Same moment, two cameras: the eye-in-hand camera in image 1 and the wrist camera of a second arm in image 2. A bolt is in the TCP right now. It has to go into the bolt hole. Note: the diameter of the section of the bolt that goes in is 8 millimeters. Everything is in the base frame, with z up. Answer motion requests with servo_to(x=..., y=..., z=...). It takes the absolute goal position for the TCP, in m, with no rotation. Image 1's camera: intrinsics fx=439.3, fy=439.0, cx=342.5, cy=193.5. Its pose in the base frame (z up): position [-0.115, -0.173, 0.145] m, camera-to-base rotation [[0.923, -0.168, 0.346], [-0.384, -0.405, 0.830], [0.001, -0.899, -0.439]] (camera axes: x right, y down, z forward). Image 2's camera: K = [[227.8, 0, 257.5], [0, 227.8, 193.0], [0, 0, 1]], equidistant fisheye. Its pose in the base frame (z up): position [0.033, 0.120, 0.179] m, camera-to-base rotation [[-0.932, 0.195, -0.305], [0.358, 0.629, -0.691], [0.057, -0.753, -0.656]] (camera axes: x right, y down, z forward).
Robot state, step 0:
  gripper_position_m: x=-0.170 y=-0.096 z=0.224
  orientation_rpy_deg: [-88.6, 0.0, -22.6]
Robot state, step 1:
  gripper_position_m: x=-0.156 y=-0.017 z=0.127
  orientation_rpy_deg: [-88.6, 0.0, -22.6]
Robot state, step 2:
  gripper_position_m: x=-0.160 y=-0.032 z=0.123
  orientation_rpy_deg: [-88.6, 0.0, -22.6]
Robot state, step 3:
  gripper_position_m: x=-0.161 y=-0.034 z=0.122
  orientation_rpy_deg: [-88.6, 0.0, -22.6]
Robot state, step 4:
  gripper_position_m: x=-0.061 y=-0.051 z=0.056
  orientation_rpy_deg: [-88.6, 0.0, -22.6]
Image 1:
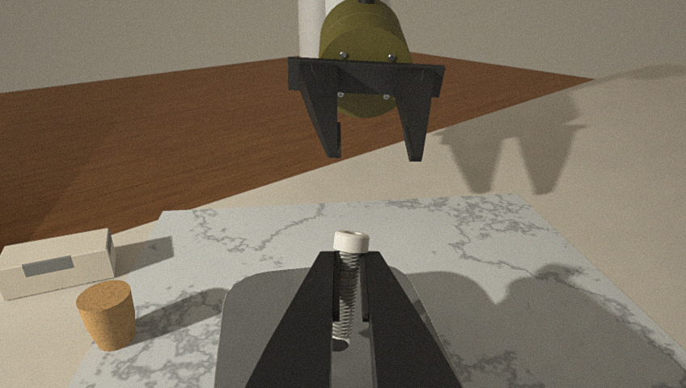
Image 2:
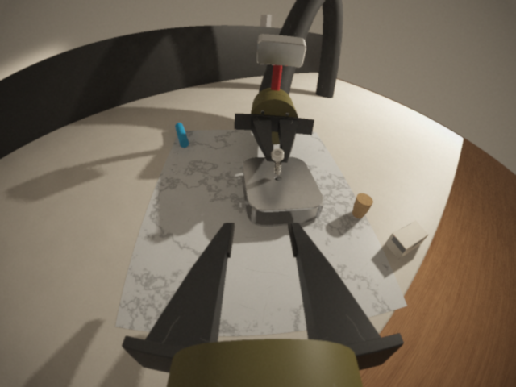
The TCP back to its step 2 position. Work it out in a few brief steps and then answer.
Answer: Now at x=-0.061 y=-0.051 z=0.056
Move by x=-0.099 y=0.019 z=0.067
x: -0.061 - 0.099 = -0.160
y: -0.051 + 0.019 = -0.032
z: 0.056 + 0.067 = 0.123
Answer: servo_to(x=-0.160, y=-0.032, z=0.123)

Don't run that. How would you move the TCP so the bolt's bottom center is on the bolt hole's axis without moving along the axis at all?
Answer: servo_to(x=-0.061, y=-0.048, z=0.056)

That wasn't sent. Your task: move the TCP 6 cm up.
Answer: servo_to(x=-0.061, y=-0.051, z=0.116)
